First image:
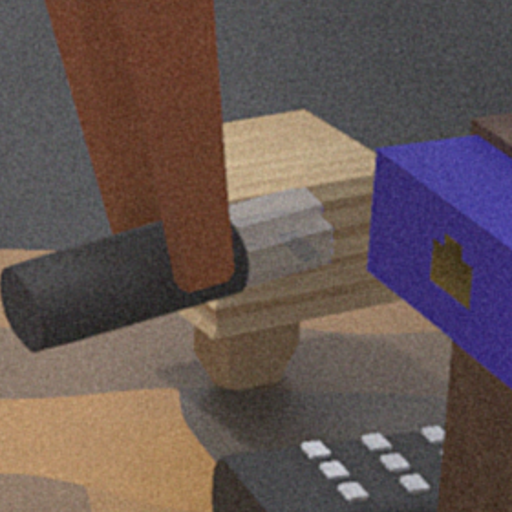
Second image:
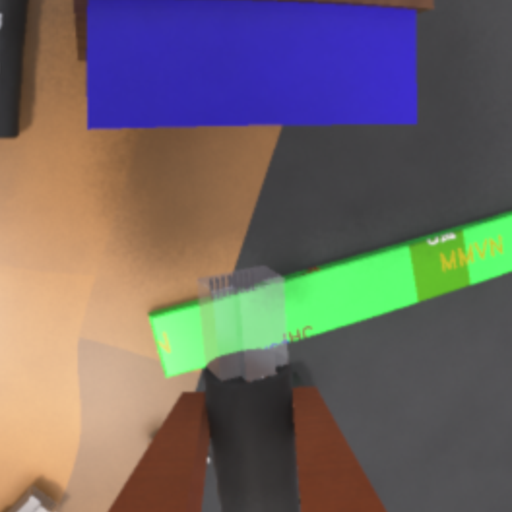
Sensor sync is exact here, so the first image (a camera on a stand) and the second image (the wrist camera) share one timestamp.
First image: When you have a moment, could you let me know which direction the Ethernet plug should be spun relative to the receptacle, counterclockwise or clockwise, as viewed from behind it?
Counterclockwise

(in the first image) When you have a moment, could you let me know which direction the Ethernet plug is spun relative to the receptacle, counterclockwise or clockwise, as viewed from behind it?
Clockwise

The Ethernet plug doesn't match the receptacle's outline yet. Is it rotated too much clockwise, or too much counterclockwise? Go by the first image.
It's rotated too much clockwise.

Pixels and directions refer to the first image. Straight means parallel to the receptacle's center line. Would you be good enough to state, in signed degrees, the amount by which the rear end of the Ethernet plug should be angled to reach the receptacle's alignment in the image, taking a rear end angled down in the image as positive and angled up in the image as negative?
-7°

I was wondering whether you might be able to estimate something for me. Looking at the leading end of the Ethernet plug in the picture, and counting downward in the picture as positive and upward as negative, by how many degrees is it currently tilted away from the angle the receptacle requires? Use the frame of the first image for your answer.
-7°

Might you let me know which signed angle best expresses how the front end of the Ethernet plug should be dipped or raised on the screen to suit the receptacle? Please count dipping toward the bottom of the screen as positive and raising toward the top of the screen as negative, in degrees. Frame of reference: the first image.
+7°

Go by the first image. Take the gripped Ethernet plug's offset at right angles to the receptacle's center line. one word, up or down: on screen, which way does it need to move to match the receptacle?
down
